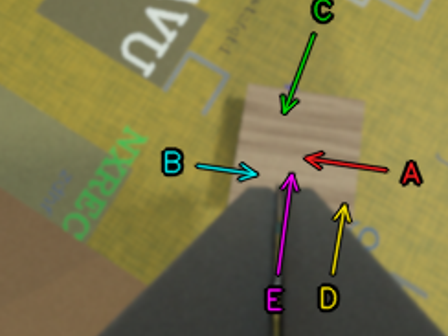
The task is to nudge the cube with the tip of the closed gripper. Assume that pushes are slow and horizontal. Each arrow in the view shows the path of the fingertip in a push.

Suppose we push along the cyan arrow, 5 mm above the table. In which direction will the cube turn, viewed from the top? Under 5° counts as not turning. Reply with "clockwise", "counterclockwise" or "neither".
counterclockwise
